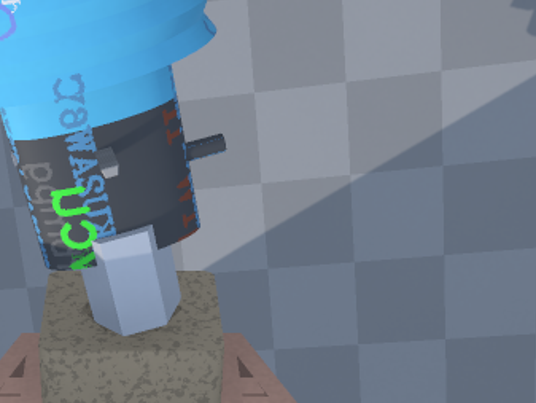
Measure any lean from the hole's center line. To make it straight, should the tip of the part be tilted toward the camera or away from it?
The tip should be tilted 2° toward the camera.
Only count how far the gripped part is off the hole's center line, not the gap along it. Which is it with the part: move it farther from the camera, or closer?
Move it farther from the camera, 2.7 mm.
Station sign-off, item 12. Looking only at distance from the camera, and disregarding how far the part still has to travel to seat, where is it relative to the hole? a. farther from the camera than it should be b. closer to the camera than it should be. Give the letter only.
b
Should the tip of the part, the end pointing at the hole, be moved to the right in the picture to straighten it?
No
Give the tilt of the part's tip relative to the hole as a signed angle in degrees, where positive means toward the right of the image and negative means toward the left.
+12°
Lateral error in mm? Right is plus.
0.8 mm
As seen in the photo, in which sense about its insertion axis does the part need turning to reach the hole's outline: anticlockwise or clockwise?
clockwise
